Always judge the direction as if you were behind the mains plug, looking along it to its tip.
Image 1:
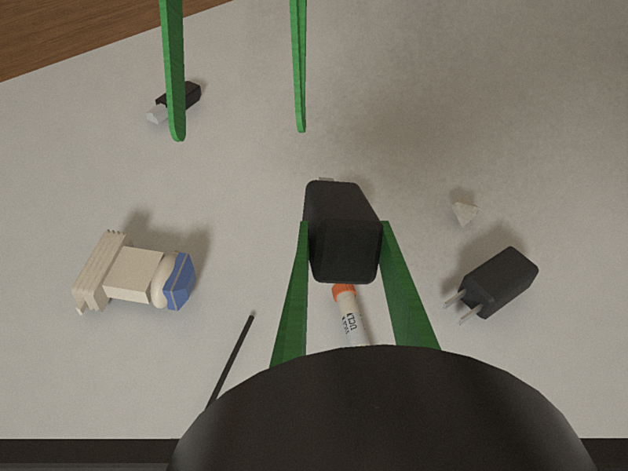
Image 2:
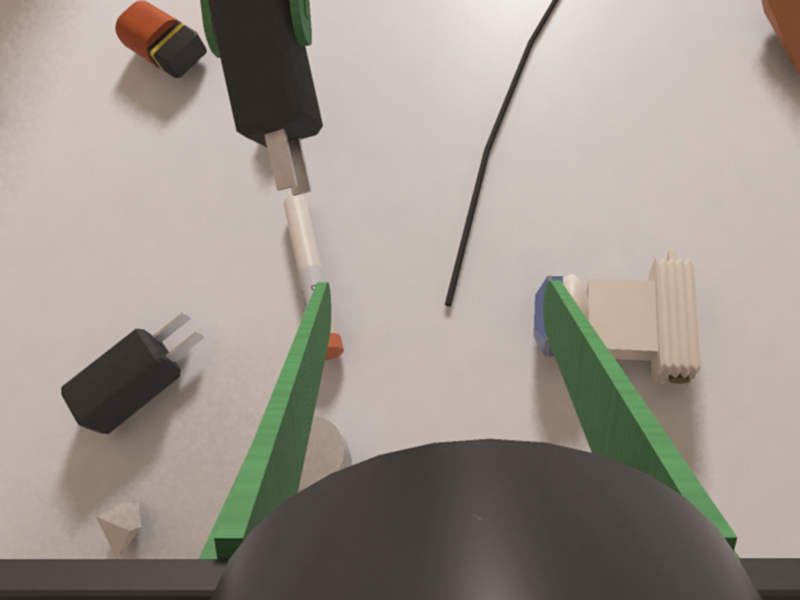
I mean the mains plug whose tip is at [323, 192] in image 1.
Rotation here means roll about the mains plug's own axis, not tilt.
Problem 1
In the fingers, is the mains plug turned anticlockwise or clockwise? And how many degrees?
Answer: clockwise, 7 degrees
